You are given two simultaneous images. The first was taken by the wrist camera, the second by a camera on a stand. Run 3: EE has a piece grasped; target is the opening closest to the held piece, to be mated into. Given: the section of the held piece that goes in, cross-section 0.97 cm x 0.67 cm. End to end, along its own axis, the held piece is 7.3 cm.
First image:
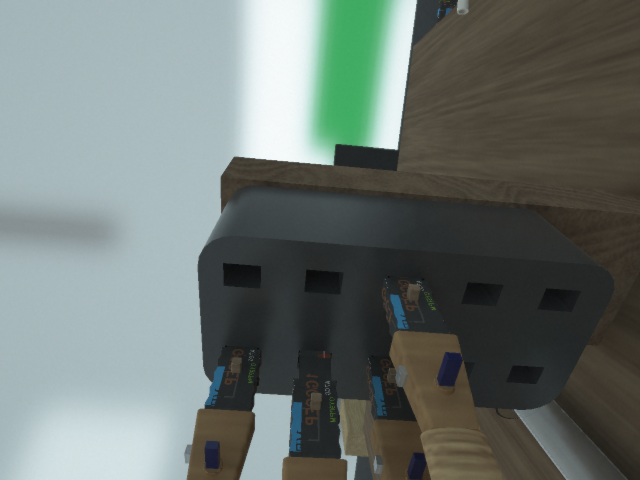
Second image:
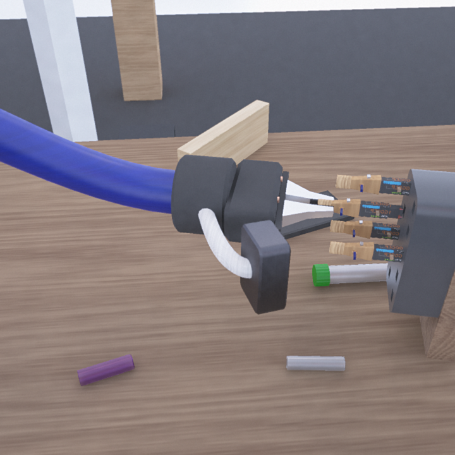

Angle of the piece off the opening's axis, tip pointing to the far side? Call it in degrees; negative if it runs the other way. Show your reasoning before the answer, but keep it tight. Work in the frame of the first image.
If it were straight, the piece would be seen about 44° from end-on
It's seen about 45° from end-on
Its rear end leans 45 - 44 = 1° to the far side, so its tip points to the near side
Answer: -1
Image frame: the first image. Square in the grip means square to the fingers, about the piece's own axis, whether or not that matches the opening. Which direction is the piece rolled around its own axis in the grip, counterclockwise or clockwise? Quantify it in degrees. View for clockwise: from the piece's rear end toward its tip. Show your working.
Across its tip, its midline runs from (300,357) to (328,358)
Square in the fingers, that would run from (300,357) to (328,358)
So it's rolled about 0°
Answer: 0°
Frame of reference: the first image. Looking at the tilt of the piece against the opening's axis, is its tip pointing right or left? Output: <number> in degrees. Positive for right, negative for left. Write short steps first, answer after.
Tip at (314,357)
30 mm back along its center line: (314,443)
If it were straight, that would be at (313,442)
The difference has a component of 1.1 px right
At about 3.86 px/mm, that's 1.1 / 3.86 = 0.3 mm
Its rear end leans asin(0.3 / 30) = 1° that way, so its tip points left
Answer: -1
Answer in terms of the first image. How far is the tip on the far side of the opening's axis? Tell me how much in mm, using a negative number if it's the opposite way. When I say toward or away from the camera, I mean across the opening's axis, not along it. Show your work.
The first image: tip at (314,357), opening at (314,360)
The second image: tip at (402,212), opening at (404,210)
Let g be the gap along the axis, d the offset away from the first image's camera, and s the offset to the right in the first image
s ≈ -0.1 mm
In the first image it looks -0.9 mm out along the axis: 0.7 g + 0.71 d = -0.9
In the second image it looks 1.5 mm out along the axis: 0.98 g + 0.15 d + 0.09 s = 1.5
Solving: g = 2.0 mm, d = -3.3 mm
Answer: -3.3
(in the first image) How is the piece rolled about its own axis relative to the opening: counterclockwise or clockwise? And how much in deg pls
0°
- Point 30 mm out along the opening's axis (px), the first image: (313,443)
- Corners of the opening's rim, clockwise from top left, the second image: (404,202), (405,208), (403,218), (402,213)
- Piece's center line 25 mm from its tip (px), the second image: (372,209)
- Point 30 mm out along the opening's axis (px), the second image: (369,207)
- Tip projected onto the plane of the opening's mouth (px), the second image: (404,212)
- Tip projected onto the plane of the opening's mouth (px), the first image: (314,353)
